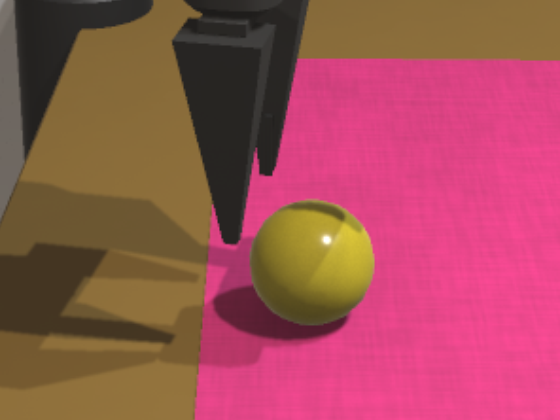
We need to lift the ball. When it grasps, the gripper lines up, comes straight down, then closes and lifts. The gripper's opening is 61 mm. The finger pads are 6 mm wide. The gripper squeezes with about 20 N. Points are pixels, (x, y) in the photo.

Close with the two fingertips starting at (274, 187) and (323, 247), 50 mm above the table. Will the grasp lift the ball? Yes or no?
No
